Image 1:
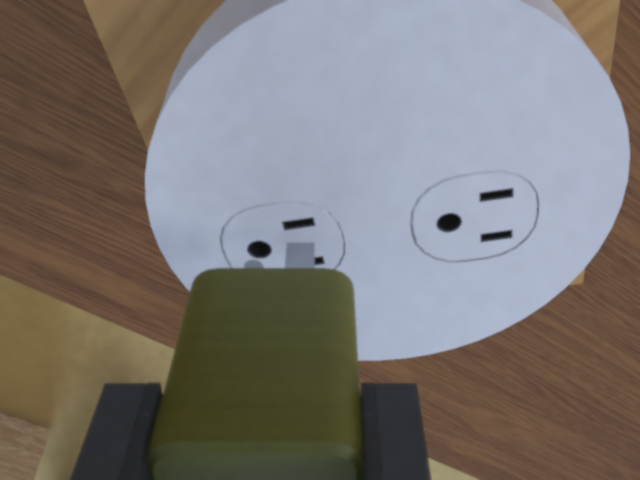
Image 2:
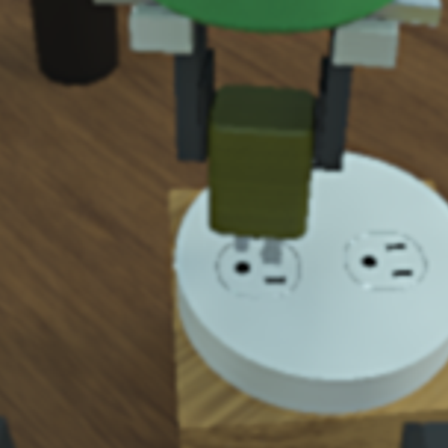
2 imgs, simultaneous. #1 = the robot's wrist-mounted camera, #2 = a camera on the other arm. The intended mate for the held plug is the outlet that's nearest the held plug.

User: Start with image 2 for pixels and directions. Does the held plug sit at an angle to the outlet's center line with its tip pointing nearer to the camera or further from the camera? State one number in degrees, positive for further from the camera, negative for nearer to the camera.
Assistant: -6
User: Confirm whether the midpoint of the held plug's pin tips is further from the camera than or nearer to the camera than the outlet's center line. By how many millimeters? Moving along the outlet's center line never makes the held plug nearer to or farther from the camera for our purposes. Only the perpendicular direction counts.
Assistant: further, 0.9 mm
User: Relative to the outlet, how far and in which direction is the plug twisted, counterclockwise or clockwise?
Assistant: It's twisted 10° clockwise.
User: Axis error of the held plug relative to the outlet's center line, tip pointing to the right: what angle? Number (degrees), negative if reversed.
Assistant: 1
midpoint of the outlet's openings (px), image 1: [283, 246]
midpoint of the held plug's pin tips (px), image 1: [279, 266]
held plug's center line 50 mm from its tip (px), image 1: [262, 450]
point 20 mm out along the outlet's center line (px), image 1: [280, 308]
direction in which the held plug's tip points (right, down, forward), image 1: [0.00, -0.58, 0.81]
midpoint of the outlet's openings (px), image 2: [259, 267]
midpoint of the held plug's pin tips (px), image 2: [258, 250]
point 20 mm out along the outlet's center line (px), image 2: [261, 228]
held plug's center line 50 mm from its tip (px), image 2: [262, 131]
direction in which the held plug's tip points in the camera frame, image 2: [-0.05, 0.77, 0.64]
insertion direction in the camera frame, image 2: [-0.06, 0.69, 0.72]
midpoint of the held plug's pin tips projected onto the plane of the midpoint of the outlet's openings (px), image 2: [257, 264]
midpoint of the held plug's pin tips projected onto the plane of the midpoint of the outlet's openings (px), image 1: [280, 243]
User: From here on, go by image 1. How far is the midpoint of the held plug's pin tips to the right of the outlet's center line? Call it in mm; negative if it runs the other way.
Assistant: -0.7
